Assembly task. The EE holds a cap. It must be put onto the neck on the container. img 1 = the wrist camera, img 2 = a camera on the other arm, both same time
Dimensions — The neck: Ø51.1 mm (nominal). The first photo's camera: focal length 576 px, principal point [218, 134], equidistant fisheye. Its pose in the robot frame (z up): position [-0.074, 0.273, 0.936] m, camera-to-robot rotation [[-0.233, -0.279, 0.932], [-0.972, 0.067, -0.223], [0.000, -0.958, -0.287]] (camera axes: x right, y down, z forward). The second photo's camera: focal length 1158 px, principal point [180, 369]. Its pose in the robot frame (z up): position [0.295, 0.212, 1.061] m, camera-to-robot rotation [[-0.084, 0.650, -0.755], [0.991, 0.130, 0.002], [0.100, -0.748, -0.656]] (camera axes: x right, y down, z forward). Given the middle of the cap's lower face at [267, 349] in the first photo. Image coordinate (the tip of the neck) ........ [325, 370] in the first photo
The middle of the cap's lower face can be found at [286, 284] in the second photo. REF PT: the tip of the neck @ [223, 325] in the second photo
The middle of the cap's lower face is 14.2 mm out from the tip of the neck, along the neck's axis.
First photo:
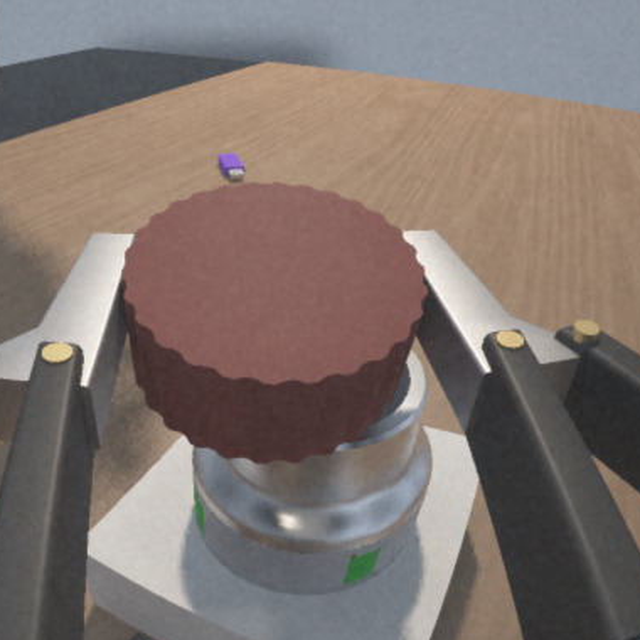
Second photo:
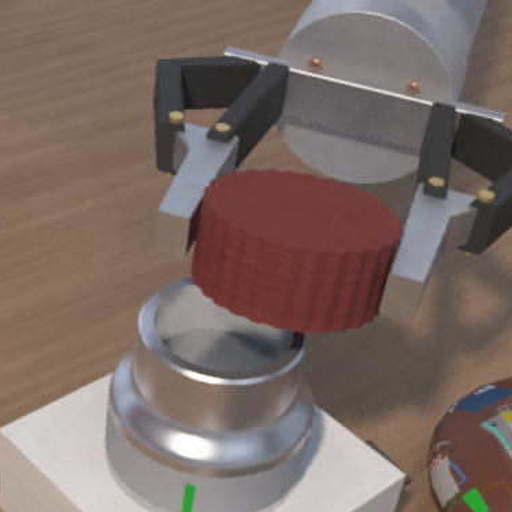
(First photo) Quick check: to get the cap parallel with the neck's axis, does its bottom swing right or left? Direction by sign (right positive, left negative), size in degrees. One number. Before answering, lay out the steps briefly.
Bottom at [267, 349]
20 mm back along its center line: [274, 280]
If it were straight, that would be at [271, 269]
The difference has a component of 4.3 px right
At about 5.15 px/mm, that's 4.3 / 5.15 = 0.8 mm
Its tail end leans asin(0.8 / 20) = 2° that way, so its bottom points left
So: +2

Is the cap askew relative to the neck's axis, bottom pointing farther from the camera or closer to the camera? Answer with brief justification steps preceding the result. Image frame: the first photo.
If it were straight, the cap would be seen about 52° from end-on
It's seen about 41° from end-on
Its tail end leans 52 - 41 = 11° closer to the camera, so its bottom points farther from the camera
So: farther

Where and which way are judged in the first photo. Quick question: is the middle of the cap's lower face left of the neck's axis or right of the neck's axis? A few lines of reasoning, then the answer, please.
Bottom at [267, 349], neck at [325, 370]
Gap along the axis ≈ 14.2 mm
Pushed straight on, it lands at [264, 397]
Its miss has a component of 57.3 px left
Scale that way ≈ 4.28 px/mm
Offset = 57.3 / 4.28 = 13.4 mm
So: left

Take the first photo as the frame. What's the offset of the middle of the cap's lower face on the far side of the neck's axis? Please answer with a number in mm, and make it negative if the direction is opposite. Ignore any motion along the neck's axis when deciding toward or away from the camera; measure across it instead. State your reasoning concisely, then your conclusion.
The first photo: bottom at [267, 349], neck at [325, 370]
The second photo: bottom at [286, 284], neck at [223, 325]
Let g be the gap along the axis, d the offset away from the first photo's camera, and s the offset to the right in the first photo
s ≈ -13.4 mm
In the first photo it looks 3.2 mm out along the axis: 0.77 g + 0.64 d + 0.04 s = 3.2
In the second photo it looks 14.6 mm out along the axis: 0.78 g - 0.58 d + 0.22 s = 14.6
Solving: g = 14.2 mm, d = -11.2 mm
So: -11.2
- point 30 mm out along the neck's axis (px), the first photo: [337, 264]
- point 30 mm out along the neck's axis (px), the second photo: [236, 242]
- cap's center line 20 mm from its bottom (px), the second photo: [300, 222]
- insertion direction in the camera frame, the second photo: [-0.10, 0.75, 0.66]
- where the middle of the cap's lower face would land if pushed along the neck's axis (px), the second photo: [279, 321]

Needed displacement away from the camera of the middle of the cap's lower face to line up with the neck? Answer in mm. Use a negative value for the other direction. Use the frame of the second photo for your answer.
-6.2

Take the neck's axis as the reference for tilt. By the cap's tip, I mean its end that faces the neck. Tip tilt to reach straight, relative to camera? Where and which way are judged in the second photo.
11° away from the camera.
